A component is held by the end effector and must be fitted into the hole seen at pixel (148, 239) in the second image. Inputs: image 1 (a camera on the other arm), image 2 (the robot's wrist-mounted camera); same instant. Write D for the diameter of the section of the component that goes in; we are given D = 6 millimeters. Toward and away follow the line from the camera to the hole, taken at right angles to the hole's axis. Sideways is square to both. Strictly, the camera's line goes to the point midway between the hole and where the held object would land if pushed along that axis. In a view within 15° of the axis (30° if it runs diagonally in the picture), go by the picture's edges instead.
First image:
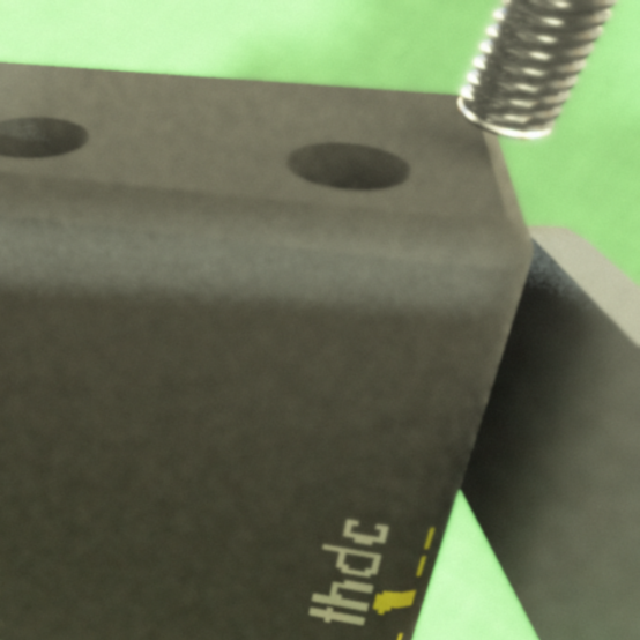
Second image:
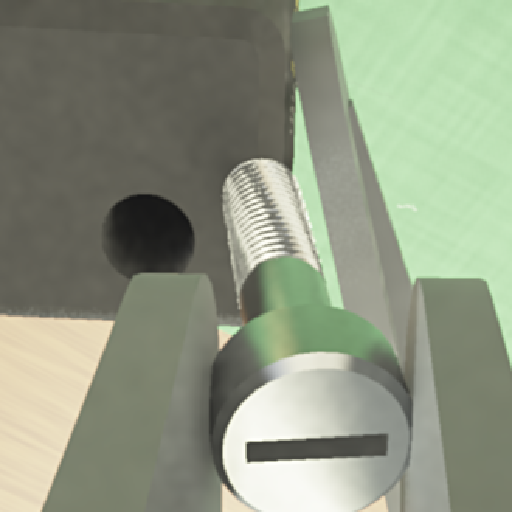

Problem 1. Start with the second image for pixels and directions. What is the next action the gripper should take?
Swing the component's back end 10° left and 4° toward the camera, pivoting on its leading end. Move the component 7.2 mm left and 7.1 mm away from the camera. Then push it straight in.
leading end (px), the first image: (502, 117)
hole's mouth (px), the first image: (347, 165)
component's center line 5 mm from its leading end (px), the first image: (539, 39)
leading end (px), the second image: (260, 193)
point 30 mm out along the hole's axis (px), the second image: (78, 411)
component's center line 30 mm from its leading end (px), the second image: (309, 413)
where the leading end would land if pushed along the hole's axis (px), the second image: (262, 185)
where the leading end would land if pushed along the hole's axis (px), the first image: (494, 149)
